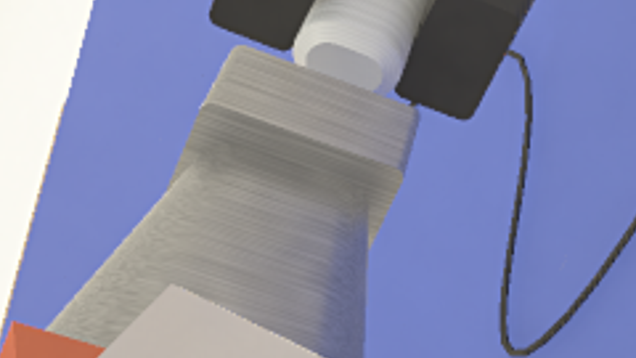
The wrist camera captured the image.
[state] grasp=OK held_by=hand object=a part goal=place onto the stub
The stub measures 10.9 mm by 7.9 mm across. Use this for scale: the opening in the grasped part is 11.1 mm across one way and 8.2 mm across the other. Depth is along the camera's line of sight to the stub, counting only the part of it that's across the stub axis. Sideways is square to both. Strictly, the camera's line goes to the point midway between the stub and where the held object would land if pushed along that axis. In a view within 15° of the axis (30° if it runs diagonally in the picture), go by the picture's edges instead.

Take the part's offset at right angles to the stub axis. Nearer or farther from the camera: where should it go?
nearer
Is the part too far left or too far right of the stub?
left
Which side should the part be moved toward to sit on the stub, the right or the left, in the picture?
right
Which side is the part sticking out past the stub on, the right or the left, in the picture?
left
